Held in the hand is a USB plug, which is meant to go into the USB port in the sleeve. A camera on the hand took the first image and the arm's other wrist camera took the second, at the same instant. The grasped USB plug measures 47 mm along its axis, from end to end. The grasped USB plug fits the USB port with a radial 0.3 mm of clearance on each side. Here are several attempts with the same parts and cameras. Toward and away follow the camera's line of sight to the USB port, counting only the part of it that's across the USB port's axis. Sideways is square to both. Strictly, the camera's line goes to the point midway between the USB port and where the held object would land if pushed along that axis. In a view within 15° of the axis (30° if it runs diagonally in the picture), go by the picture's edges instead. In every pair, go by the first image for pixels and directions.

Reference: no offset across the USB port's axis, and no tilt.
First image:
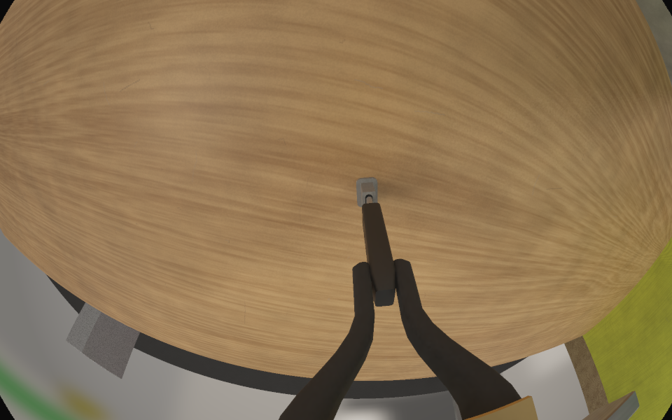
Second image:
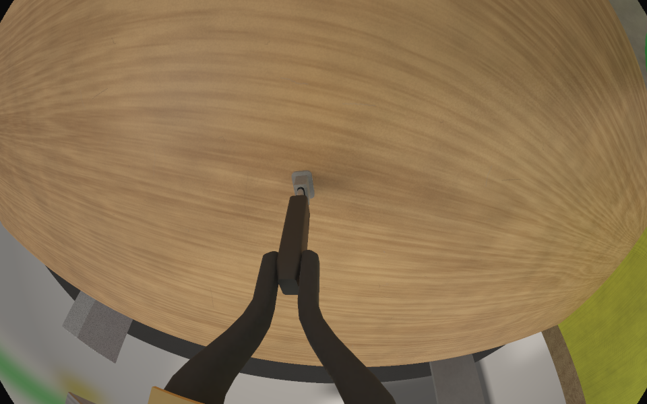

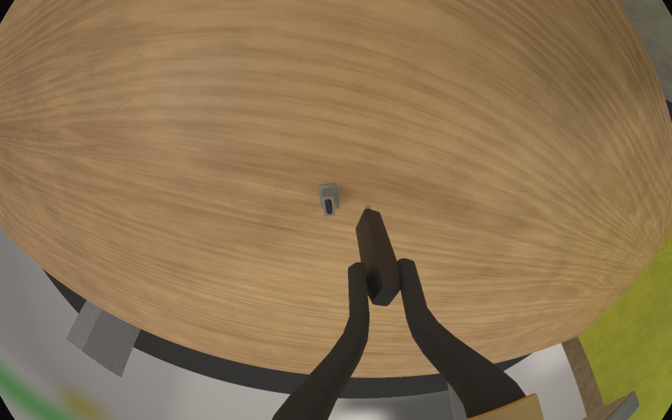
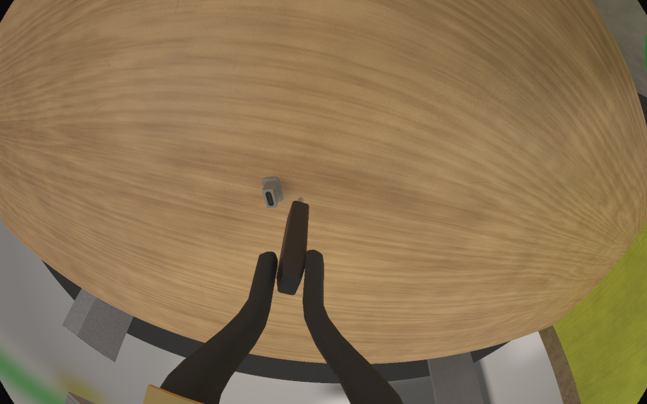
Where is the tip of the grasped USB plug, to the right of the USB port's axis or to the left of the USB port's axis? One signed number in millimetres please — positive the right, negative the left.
16.7

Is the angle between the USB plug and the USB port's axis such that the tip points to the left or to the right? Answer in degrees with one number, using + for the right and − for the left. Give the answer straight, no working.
-2

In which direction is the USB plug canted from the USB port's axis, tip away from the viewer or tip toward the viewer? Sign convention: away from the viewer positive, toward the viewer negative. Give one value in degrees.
6
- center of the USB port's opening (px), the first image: (328, 206)
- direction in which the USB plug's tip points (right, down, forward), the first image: [-0.03, -0.49, 0.87]
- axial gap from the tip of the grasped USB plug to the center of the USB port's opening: 10.5 mm

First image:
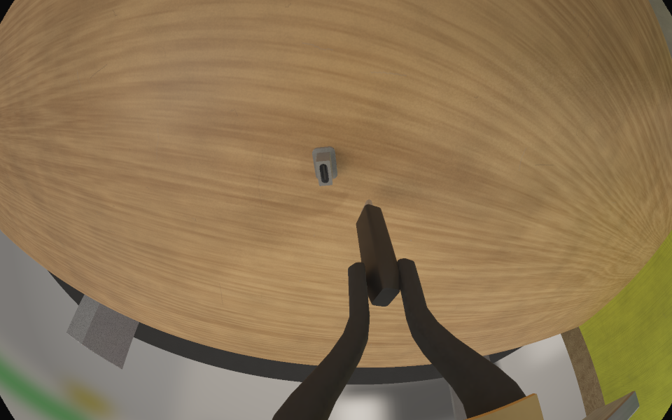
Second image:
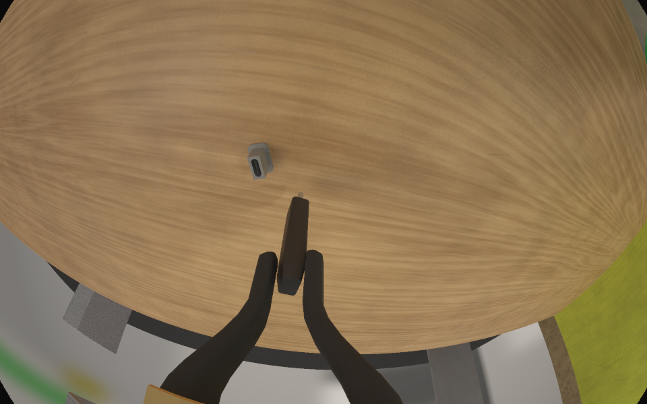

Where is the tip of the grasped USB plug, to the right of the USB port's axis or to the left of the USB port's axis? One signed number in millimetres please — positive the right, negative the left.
16.6

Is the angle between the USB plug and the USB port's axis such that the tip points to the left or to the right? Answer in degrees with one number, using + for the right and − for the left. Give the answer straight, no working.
-2

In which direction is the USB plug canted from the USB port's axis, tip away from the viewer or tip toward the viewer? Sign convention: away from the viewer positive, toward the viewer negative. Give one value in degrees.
5
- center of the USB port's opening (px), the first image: (324, 173)
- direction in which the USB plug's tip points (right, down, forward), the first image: [-0.03, -0.55, 0.83]
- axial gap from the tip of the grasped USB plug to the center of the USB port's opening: 2.0 mm

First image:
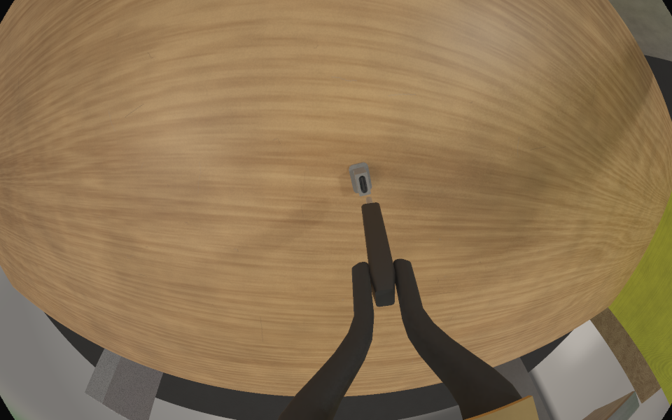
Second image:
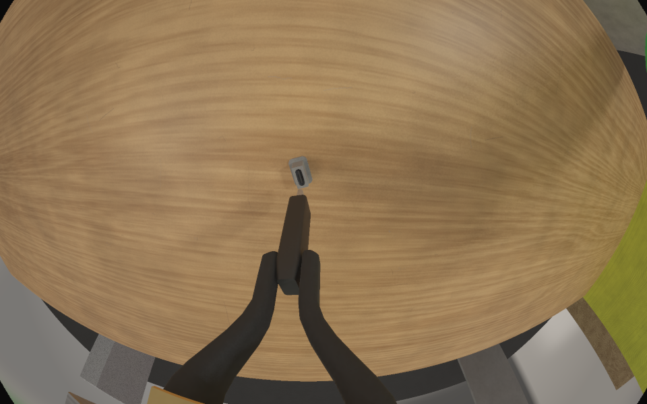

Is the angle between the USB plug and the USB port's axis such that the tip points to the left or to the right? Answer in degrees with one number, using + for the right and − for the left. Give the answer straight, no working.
6

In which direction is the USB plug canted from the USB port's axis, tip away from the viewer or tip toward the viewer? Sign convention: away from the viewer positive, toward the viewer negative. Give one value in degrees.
-5
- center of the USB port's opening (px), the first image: (363, 184)
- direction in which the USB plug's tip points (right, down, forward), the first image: [0.00, -0.58, 0.81]
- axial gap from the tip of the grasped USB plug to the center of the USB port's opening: 12.0 mm

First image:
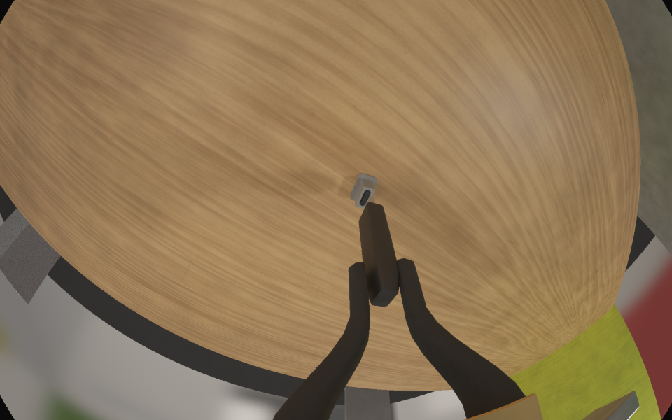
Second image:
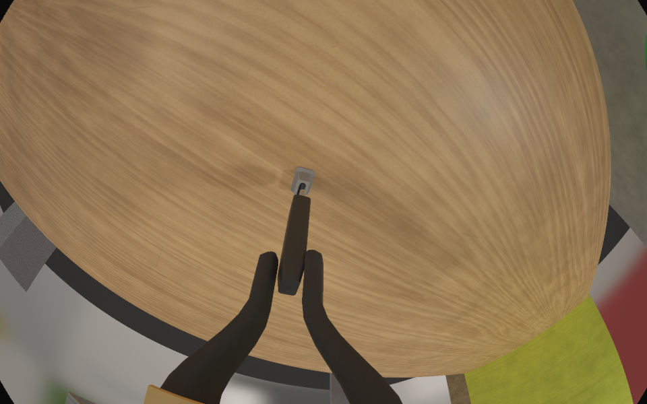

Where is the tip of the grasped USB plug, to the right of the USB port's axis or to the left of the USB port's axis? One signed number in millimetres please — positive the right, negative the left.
1.2

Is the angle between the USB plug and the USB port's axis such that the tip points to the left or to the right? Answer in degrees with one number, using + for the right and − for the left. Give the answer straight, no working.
0

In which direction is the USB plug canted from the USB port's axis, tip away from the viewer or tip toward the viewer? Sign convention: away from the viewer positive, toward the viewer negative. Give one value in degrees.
0
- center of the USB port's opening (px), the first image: (365, 198)
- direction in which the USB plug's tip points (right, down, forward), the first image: [0.00, -0.58, 0.81]
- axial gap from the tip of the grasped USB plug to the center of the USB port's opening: 7.5 mm
